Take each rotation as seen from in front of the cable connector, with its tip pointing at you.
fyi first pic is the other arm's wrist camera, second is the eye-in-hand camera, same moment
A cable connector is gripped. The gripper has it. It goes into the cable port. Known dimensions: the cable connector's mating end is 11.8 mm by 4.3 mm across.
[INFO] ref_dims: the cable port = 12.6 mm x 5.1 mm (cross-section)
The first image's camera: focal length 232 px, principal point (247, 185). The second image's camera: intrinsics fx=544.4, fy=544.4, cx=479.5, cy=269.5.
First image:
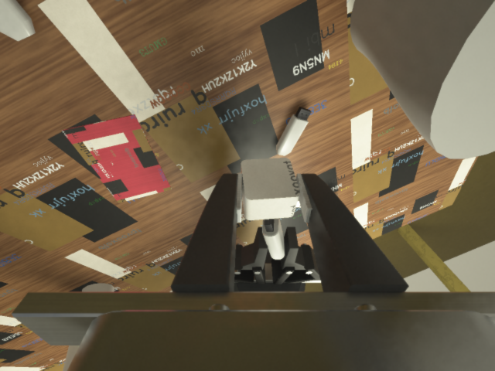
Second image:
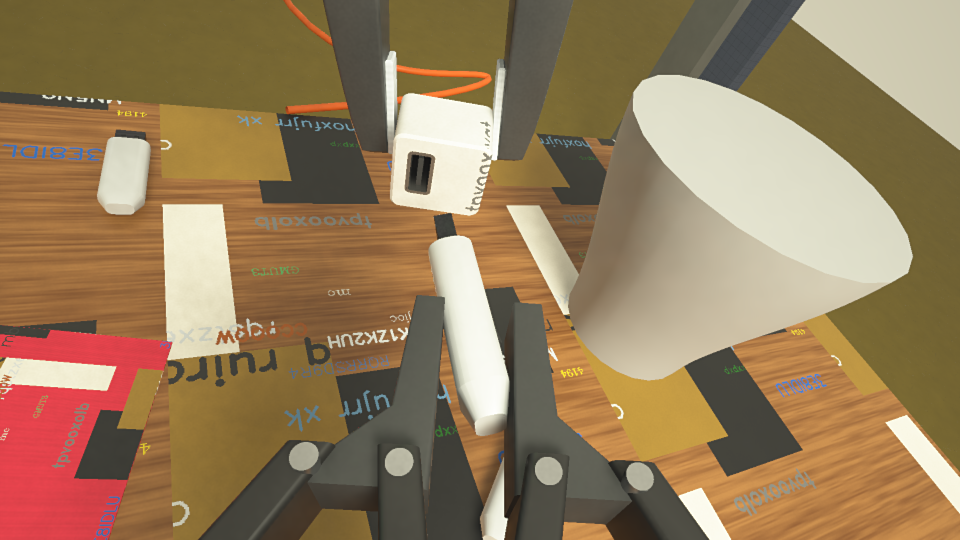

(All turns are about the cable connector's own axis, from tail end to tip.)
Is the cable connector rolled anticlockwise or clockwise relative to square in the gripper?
clockwise

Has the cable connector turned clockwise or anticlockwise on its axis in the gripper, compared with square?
clockwise

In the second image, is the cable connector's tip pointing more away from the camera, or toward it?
away
